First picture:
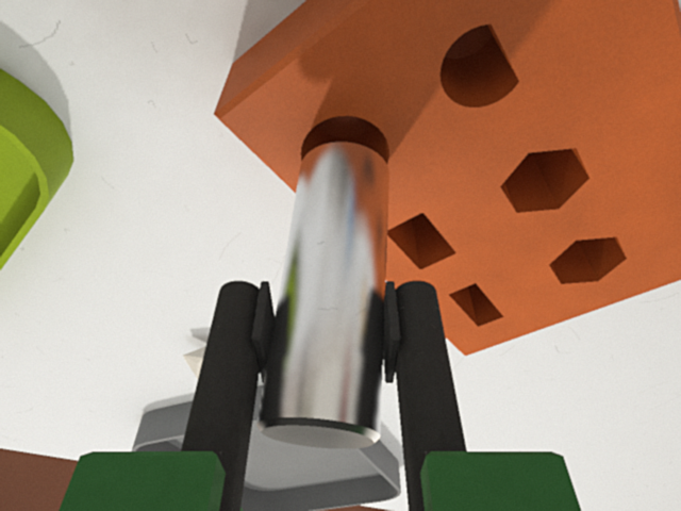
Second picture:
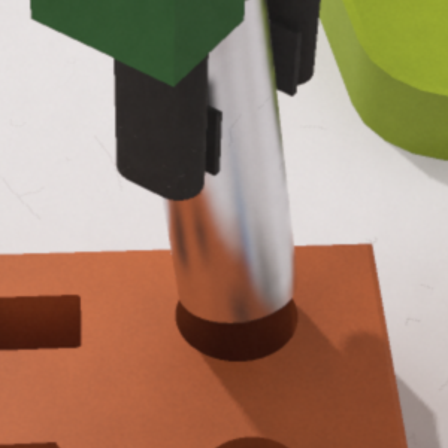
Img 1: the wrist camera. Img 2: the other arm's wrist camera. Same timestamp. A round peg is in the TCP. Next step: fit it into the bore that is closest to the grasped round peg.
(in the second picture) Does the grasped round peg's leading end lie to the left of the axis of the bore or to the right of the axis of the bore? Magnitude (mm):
0.2 mm right

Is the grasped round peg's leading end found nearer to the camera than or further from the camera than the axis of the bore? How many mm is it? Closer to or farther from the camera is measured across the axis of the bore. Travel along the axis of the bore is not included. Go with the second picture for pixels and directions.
0.0 mm

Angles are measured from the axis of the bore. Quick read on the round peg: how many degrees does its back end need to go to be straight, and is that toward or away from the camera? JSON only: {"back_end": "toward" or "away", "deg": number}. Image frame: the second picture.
{"back_end": "toward", "deg": 11}
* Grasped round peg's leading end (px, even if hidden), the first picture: (345, 171)
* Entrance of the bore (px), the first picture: (345, 156)
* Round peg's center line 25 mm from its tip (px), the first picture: (336, 253)
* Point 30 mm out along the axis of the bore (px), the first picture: (346, 231)
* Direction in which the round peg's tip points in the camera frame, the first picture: [0.08, -0.85, 0.52]
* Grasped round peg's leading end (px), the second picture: (238, 290)
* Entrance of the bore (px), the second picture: (236, 315)
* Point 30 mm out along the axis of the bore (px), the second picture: (241, 206)
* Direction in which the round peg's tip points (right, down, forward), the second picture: [0.06, 0.77, 0.63]
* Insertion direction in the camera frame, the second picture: [-0.09, 0.65, 0.76]
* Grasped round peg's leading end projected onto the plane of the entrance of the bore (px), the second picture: (237, 315)
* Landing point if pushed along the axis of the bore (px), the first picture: (344, 155)
